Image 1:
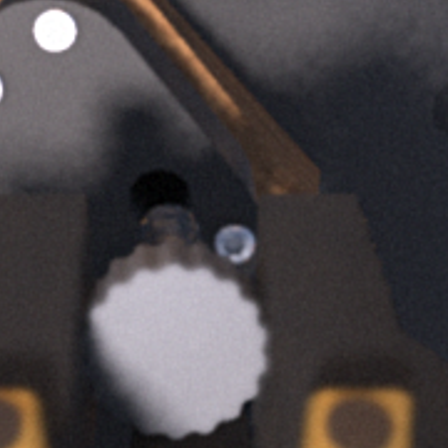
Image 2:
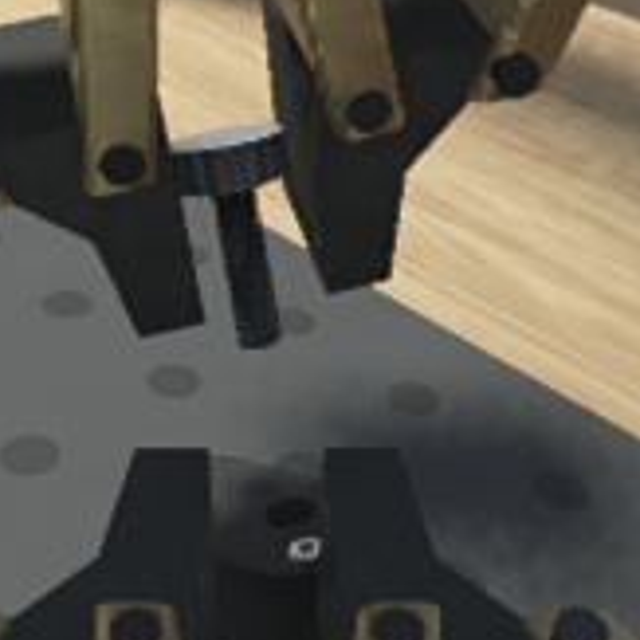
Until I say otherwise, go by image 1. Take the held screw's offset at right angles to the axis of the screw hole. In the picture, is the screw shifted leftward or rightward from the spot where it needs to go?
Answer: It's shifted rightward.
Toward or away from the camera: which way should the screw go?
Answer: Away from the camera
